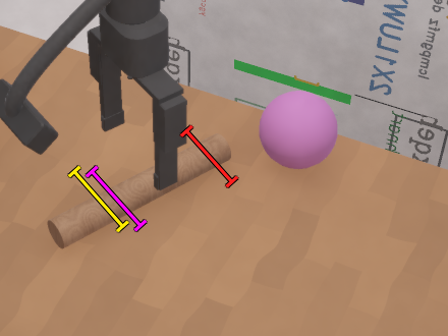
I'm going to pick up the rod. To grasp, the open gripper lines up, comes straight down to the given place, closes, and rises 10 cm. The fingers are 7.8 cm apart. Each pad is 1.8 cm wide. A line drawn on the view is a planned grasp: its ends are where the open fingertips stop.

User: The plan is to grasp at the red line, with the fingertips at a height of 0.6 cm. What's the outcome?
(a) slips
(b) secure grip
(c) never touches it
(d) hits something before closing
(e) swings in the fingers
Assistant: b
